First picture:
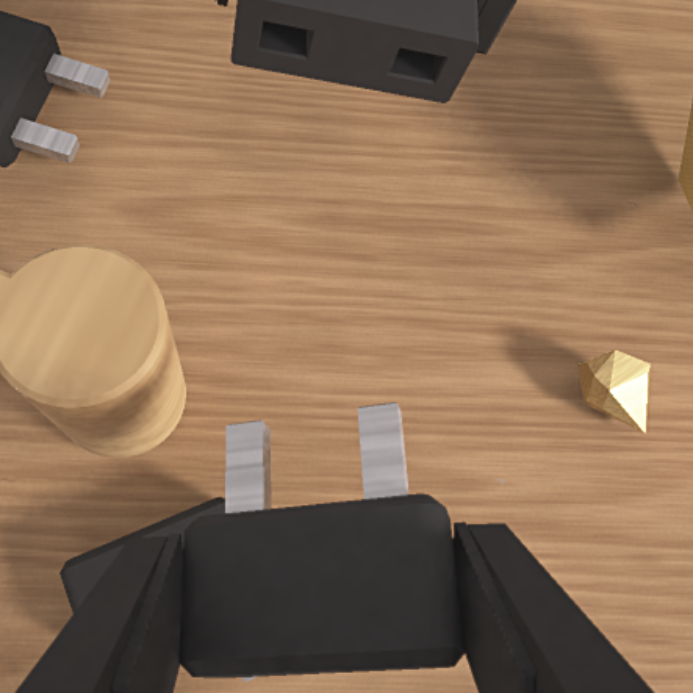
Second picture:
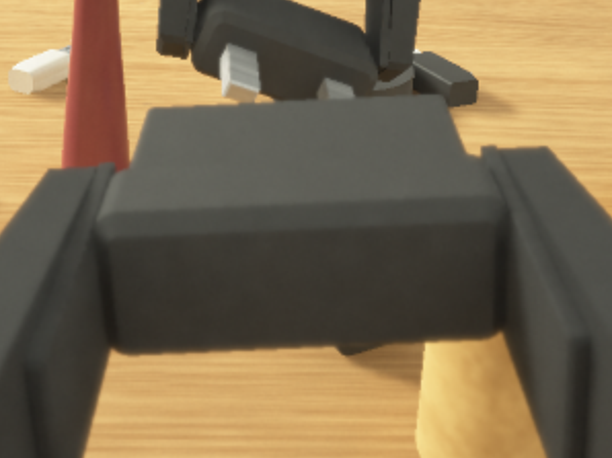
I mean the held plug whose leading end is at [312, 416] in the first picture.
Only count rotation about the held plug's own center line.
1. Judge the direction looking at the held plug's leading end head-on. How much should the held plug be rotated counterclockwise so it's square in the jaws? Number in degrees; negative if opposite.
14
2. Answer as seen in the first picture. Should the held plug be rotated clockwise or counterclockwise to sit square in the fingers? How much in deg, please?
14° clockwise
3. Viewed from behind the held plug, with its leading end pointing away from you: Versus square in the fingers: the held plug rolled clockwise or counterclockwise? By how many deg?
14° counterclockwise
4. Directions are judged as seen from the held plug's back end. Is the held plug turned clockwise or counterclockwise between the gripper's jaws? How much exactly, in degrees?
14° counterclockwise
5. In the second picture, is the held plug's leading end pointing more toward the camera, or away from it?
toward
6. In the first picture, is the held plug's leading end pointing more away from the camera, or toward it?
away
